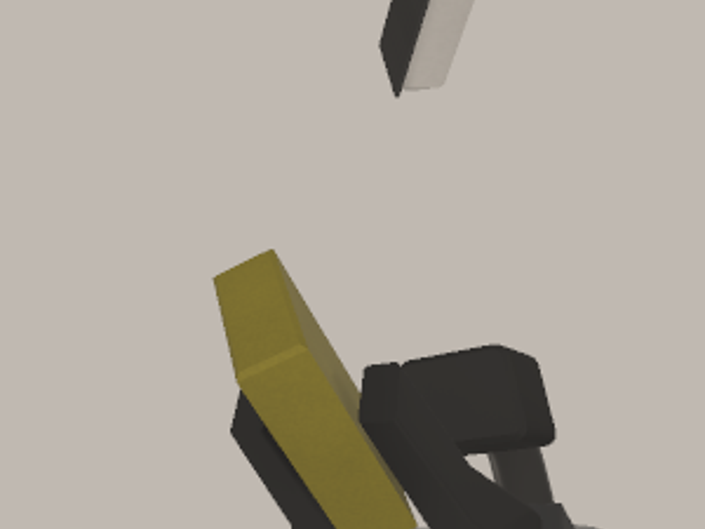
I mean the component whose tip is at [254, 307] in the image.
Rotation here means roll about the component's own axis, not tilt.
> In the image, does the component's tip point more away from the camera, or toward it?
toward
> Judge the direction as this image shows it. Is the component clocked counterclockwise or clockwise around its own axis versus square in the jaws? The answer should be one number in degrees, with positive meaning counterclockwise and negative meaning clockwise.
23
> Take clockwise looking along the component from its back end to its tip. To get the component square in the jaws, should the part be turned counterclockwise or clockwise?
counterclockwise
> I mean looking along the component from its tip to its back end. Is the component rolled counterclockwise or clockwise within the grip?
counterclockwise
